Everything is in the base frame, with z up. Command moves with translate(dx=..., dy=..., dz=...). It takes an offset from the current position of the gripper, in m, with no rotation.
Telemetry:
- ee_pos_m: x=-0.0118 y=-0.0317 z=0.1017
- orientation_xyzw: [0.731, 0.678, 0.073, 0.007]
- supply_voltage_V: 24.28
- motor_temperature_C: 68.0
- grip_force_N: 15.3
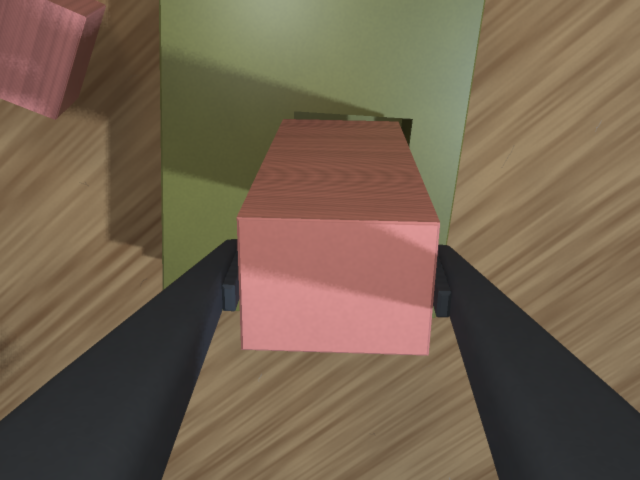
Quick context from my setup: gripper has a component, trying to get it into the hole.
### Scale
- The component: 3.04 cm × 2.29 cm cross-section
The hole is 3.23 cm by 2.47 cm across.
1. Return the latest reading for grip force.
15.3 N
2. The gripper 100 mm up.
translate(dx=0.0000, dy=0.0000, dz=0.1000)
